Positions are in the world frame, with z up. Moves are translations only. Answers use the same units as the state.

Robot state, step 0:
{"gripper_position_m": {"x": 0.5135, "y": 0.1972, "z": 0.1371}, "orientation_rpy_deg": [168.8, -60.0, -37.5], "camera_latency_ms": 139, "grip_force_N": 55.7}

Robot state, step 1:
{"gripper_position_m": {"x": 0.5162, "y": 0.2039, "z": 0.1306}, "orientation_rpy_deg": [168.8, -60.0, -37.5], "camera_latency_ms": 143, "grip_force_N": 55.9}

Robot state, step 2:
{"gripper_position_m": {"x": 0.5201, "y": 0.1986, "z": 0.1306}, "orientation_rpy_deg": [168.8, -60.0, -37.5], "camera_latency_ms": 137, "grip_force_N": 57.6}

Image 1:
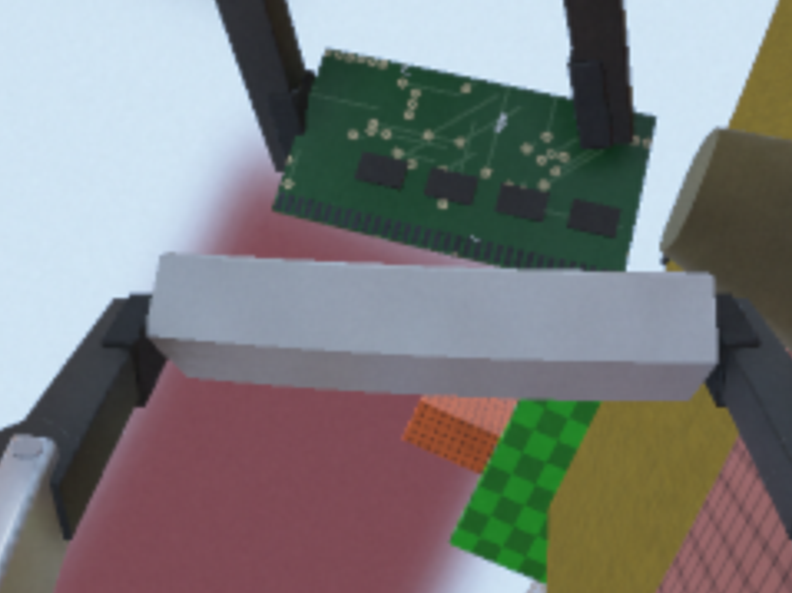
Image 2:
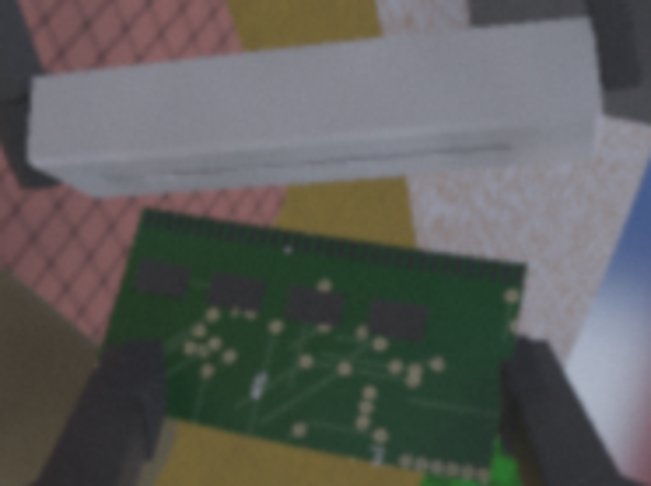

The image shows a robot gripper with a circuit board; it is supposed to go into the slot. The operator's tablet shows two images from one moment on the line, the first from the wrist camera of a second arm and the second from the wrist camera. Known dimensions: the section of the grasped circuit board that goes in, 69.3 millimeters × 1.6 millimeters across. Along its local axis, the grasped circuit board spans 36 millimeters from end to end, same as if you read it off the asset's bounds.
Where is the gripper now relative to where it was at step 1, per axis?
{"x": 0.0039, "y": -0.0053, "z": 0.0000}
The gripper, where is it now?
{"x": 0.5201, "y": 0.1986, "z": 0.1306}
